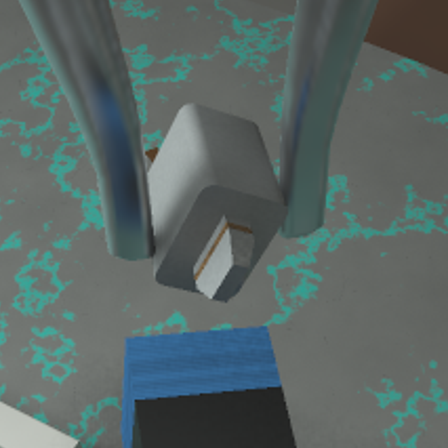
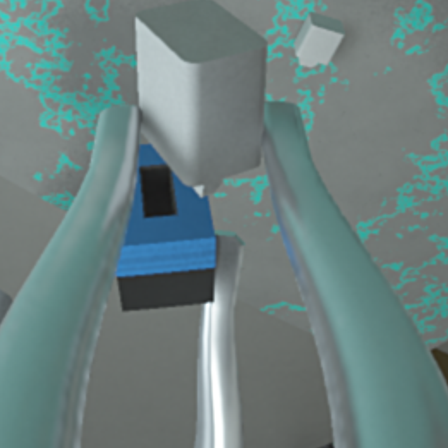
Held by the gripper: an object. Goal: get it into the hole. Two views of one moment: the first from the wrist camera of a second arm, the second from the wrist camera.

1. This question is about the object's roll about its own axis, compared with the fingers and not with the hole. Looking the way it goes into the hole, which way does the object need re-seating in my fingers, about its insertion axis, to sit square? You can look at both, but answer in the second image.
Clockwise
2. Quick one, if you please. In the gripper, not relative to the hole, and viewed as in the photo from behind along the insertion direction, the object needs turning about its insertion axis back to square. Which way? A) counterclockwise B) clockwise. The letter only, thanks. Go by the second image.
B
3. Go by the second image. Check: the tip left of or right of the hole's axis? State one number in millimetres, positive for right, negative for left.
8
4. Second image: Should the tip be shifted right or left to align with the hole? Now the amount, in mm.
8 mm left
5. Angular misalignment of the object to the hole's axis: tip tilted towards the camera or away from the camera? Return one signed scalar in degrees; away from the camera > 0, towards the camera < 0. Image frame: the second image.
-10
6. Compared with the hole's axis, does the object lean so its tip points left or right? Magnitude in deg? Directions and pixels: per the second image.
1° left
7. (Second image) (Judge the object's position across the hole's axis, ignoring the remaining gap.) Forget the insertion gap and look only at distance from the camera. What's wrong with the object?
Too close to the camera.
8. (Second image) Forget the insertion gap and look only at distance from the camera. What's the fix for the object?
Move it away from the camera.
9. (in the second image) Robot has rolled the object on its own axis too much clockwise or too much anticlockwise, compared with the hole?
anticlockwise
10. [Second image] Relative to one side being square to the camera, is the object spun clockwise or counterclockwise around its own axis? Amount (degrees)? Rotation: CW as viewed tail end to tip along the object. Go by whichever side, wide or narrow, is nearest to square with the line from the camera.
28° counterclockwise
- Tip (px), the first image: [229, 283]
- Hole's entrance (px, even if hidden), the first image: [188, 382]
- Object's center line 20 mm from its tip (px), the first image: [209, 203]
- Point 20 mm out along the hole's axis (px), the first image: [169, 280]
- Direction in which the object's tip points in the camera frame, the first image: [0.13, 0.80, -0.58]
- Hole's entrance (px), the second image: [157, 189]
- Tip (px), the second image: [198, 183]
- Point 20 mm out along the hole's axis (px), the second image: [152, 120]
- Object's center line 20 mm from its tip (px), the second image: [198, 94]
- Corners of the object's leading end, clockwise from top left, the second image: [182, 174], [195, 170], [214, 193], [201, 197]
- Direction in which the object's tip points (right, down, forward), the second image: [0.02, 0.88, 0.47]
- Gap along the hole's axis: 11 mm
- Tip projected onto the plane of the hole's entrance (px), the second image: [198, 221]
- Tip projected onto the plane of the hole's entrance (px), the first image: [243, 344]
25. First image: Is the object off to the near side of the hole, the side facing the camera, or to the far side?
near
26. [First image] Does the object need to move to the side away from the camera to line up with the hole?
Yes
